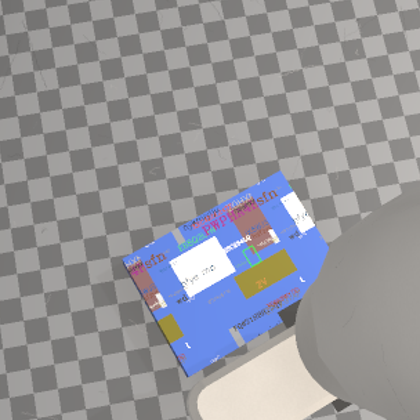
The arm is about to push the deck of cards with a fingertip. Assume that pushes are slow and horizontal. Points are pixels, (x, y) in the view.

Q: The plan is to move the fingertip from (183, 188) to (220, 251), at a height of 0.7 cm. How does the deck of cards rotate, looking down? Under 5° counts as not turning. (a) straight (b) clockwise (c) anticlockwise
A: a
